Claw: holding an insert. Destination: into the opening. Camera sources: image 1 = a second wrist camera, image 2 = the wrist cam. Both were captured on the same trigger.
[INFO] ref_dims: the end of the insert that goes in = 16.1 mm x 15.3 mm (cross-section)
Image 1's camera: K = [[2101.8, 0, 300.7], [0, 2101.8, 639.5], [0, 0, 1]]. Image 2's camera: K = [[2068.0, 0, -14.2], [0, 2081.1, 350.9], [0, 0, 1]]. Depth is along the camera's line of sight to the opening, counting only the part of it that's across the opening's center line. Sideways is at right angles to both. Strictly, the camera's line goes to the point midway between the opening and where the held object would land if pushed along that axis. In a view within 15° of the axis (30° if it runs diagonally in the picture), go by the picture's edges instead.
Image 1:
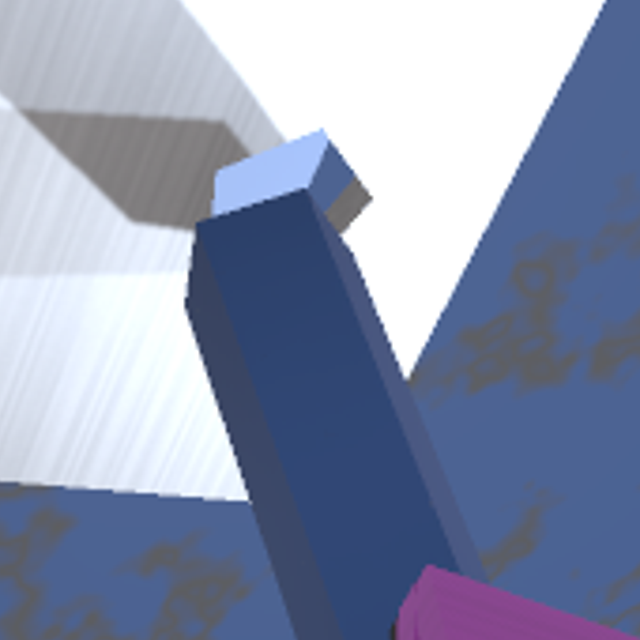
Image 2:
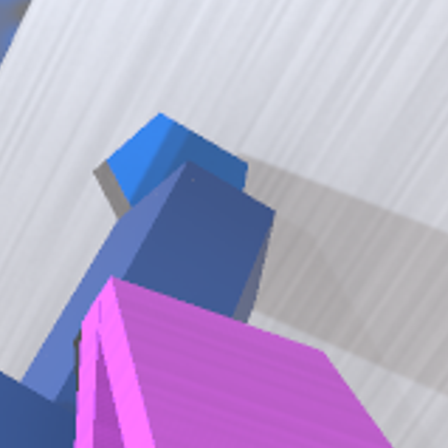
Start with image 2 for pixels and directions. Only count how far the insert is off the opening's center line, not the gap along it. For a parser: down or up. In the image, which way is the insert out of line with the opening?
down

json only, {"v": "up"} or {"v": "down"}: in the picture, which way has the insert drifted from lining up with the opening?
{"v": "down"}

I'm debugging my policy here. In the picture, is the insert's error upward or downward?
Downward

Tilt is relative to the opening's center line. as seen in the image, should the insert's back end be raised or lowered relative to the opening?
it should be lowered.

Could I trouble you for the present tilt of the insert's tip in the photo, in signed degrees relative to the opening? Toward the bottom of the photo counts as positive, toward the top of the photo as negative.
+5°

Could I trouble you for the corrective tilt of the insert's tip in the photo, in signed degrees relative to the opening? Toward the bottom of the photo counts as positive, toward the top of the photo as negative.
-5°

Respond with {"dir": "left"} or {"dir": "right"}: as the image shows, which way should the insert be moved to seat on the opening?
{"dir": "left"}

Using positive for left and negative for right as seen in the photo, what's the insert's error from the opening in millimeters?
-4.8 mm

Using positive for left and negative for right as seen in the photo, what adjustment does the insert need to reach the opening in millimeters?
+4.8 mm

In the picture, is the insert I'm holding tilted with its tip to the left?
Yes
